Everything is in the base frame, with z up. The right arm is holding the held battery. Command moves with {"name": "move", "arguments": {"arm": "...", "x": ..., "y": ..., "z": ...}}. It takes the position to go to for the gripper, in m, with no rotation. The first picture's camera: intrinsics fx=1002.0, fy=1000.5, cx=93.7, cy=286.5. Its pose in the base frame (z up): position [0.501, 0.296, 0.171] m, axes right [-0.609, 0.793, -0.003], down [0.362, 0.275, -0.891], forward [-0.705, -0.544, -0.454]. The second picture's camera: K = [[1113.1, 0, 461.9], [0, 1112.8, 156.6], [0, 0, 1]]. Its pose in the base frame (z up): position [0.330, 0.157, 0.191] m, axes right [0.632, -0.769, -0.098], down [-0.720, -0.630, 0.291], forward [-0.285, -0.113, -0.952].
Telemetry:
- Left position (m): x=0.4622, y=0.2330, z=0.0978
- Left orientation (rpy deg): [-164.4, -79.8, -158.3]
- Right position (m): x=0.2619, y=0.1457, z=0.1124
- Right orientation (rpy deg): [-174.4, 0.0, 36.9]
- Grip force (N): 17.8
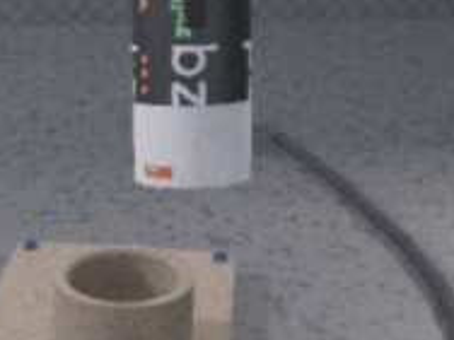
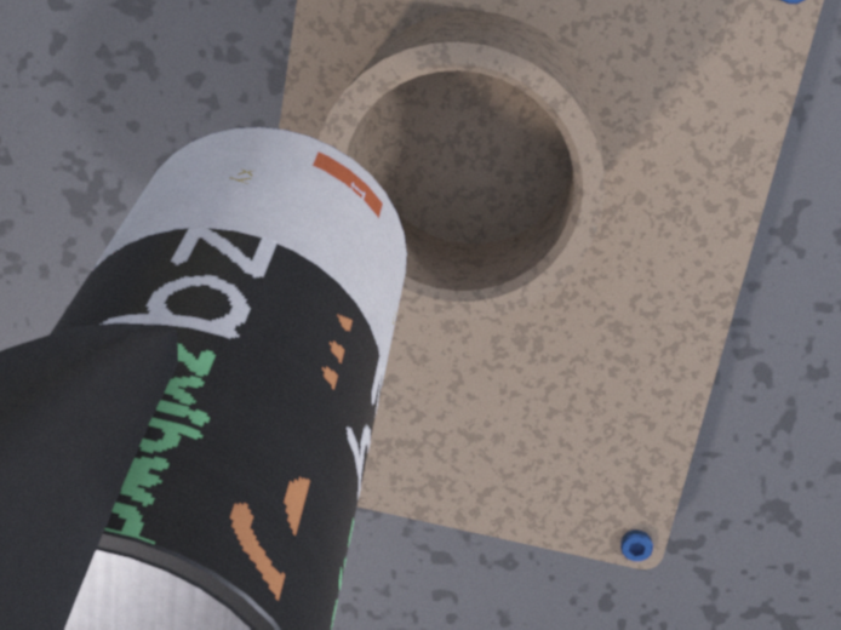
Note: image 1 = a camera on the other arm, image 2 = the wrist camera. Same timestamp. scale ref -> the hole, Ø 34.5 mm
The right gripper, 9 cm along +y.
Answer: {"name": "move", "arguments": {"arm": "right", "x": 0.2619, "y": 0.2357, "z": 0.1124}}
